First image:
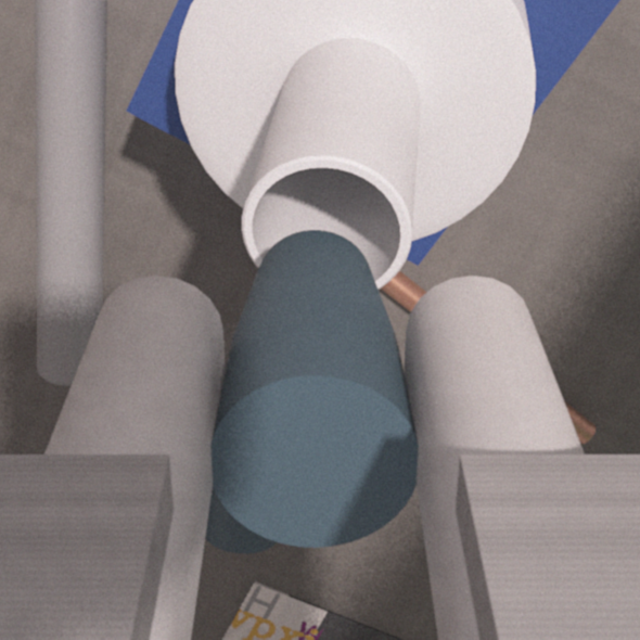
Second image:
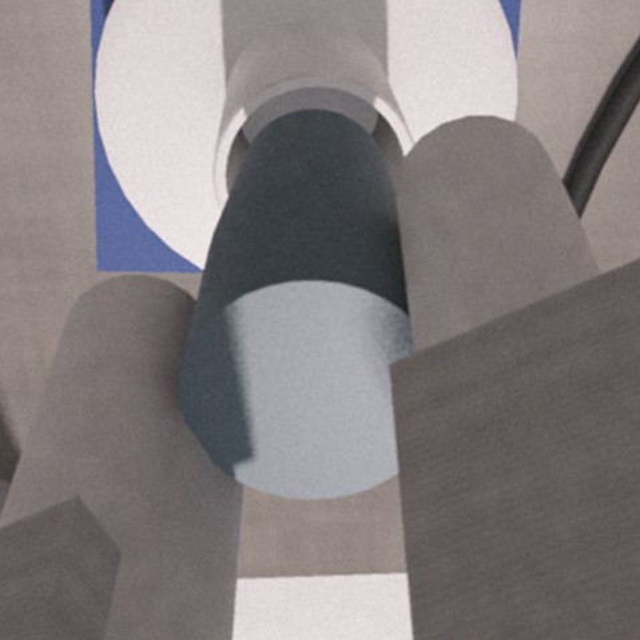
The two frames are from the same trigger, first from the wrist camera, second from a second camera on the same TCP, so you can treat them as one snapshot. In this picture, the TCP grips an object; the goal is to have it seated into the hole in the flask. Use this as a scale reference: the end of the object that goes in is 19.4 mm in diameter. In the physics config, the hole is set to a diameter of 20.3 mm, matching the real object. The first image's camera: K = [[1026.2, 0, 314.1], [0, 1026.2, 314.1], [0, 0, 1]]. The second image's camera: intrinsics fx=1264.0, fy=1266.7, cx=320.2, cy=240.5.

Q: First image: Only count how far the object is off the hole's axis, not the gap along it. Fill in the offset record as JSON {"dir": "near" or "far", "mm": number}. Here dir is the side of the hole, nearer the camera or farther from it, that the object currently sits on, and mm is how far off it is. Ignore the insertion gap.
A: {"dir": "far", "mm": 2}

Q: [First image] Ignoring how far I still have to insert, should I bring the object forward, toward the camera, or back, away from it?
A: I should bring it forward.

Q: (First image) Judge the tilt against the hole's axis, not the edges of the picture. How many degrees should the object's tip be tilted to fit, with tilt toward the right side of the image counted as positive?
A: 5°

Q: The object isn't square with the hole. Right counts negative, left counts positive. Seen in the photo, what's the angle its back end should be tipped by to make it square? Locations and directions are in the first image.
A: 5°

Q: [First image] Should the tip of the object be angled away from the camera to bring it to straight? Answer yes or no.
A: no

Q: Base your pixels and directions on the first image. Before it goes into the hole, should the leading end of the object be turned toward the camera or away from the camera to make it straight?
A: toward

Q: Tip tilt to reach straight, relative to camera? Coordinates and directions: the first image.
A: 9° toward the camera.
